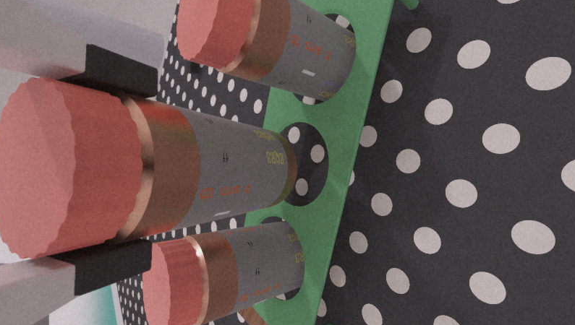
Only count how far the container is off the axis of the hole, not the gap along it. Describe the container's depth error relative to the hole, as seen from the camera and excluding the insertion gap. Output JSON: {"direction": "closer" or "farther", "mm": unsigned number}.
{"direction": "farther", "mm": 1.8}
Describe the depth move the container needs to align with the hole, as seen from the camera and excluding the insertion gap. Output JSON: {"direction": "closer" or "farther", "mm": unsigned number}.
{"direction": "closer", "mm": 1.8}
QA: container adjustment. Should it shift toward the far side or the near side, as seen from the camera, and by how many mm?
Near side, 1.8 mm
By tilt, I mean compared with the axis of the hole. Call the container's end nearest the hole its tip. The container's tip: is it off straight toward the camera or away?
Away, by 21°.
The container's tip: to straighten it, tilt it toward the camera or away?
Toward, by 21°.
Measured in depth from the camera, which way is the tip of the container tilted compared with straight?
Away from the camera
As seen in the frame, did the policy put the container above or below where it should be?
Below
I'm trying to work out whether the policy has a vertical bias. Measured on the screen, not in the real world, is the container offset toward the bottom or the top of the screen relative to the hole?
Bottom
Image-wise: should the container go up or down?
Up
